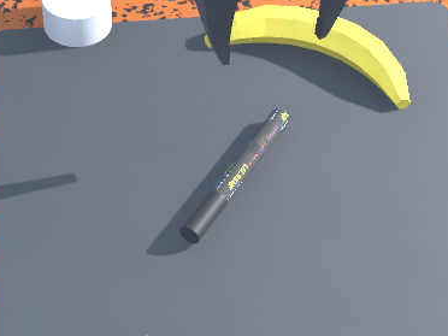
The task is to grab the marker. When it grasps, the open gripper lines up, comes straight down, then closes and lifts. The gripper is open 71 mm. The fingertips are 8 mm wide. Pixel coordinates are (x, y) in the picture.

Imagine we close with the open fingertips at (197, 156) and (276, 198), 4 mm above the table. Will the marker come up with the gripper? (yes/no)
yes
